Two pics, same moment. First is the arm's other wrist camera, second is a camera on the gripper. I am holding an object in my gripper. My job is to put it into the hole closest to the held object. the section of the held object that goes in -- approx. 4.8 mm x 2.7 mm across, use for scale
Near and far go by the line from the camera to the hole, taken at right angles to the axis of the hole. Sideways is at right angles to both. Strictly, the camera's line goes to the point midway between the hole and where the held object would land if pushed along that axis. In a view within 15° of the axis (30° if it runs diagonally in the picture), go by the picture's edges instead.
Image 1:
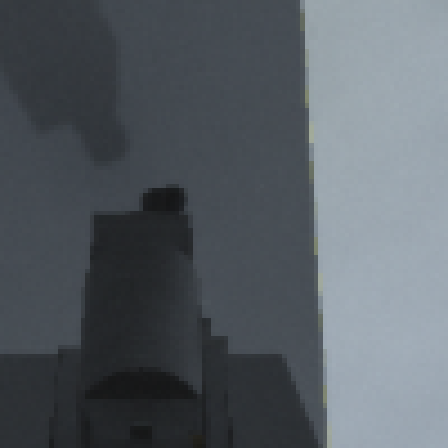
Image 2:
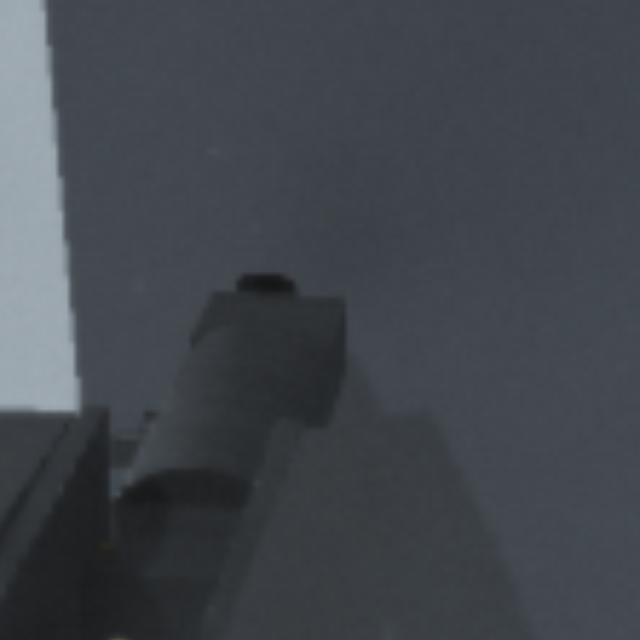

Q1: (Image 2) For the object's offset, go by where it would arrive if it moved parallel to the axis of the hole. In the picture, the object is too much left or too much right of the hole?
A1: Too much right
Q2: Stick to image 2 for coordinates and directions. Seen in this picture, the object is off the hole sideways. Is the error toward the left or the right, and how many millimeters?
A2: Toward the right, 3.5 mm
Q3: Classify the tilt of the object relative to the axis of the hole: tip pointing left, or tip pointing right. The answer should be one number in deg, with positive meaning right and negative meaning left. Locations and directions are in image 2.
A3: -11.1
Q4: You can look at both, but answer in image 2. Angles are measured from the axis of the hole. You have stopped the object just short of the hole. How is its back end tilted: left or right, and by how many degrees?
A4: Right, 11.1°
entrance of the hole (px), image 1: (163, 201)
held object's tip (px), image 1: (141, 222)
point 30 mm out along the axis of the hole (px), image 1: (226, 306)
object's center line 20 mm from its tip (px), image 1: (141, 299)
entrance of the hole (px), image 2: (266, 292)
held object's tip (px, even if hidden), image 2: (288, 311)
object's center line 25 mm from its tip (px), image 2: (243, 422)
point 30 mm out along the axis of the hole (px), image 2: (130, 421)
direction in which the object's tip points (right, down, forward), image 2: [0.01, -0.40, 0.92]
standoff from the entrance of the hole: 4.9 mm
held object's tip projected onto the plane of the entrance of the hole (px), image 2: (307, 293)
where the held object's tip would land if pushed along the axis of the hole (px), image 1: (133, 207)
